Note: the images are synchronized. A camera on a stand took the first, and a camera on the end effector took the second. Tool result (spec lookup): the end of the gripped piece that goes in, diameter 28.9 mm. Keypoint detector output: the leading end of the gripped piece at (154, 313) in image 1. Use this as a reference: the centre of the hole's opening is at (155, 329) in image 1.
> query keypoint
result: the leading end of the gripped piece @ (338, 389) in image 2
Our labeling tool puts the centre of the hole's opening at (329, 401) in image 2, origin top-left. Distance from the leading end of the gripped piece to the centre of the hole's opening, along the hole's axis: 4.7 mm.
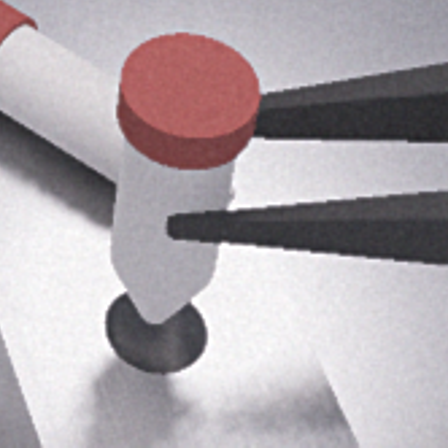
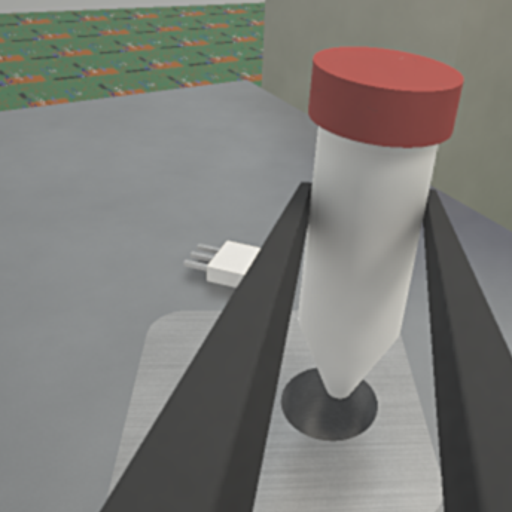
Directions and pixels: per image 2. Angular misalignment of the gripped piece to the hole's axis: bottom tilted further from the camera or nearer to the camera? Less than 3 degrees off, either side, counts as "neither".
neither
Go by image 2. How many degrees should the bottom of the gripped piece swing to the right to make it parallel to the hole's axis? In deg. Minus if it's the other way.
0.8
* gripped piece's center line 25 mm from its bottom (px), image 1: (162, 259)
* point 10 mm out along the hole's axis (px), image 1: (160, 308)
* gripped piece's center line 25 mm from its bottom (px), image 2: (349, 322)
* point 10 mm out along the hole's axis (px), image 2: (332, 376)
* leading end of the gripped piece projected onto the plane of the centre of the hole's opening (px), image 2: (337, 400)
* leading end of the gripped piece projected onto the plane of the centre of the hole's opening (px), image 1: (152, 322)
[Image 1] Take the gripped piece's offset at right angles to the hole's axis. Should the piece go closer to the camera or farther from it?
Closer
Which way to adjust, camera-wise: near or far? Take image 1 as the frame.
Near.
